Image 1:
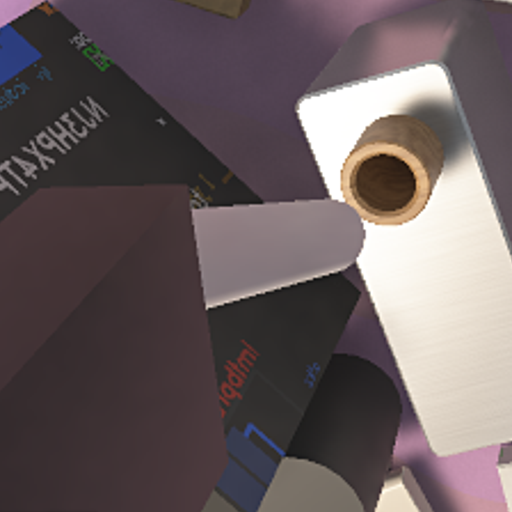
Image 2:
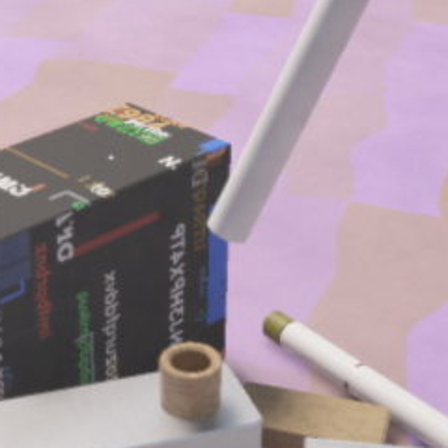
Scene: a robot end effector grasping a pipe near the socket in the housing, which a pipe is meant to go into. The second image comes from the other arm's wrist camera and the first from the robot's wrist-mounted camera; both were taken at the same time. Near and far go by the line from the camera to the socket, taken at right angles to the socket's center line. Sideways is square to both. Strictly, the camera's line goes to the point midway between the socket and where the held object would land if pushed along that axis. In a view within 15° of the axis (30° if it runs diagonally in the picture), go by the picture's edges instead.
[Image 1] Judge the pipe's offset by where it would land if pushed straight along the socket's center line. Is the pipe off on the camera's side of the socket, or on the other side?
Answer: the camera's side

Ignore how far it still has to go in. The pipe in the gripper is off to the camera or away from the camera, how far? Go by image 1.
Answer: To the camera, 7 mm.

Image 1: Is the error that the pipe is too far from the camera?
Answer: No

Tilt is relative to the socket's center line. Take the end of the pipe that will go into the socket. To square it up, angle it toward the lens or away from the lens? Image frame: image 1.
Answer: Toward the lens

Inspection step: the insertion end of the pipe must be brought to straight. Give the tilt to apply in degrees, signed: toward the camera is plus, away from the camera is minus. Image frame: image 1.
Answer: 20°

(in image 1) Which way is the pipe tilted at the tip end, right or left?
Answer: Right
